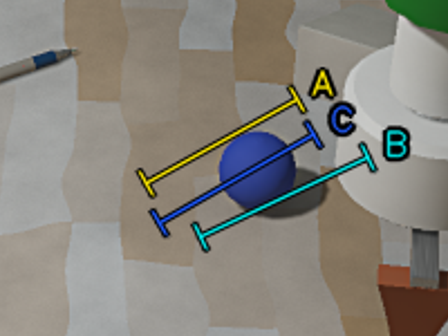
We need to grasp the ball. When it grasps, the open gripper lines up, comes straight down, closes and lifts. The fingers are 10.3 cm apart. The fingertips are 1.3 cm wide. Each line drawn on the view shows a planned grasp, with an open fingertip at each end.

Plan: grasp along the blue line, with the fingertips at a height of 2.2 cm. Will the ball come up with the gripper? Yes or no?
Yes
